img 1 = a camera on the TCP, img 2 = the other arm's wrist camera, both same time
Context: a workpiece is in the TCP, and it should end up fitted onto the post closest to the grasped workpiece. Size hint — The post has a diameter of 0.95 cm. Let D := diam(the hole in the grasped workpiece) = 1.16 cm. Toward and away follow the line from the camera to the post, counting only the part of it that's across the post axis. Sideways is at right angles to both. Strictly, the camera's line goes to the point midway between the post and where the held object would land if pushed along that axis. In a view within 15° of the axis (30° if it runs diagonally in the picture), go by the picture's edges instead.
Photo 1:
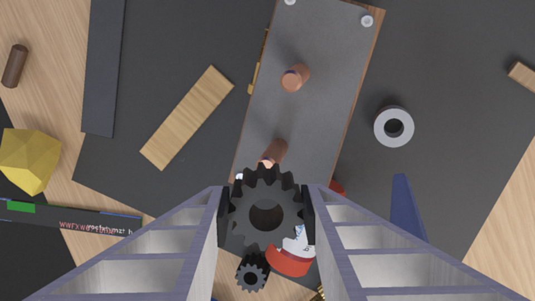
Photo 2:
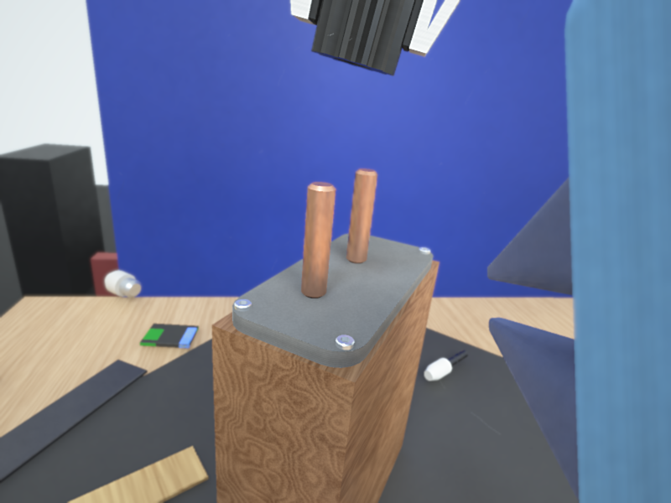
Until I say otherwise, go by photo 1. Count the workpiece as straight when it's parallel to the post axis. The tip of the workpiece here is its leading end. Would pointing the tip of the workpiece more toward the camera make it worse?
No
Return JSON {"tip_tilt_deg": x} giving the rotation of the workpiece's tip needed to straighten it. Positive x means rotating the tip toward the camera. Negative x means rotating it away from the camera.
{"tip_tilt_deg": 5}
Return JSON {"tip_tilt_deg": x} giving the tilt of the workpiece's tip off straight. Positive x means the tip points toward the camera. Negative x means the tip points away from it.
{"tip_tilt_deg": -5}
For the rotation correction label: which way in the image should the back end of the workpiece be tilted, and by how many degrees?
Left, 9°
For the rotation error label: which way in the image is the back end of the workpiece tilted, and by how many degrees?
Right, 9°
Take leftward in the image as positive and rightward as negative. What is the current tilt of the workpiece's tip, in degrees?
9°
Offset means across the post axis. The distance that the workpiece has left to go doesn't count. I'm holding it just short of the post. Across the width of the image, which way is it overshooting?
To the right.
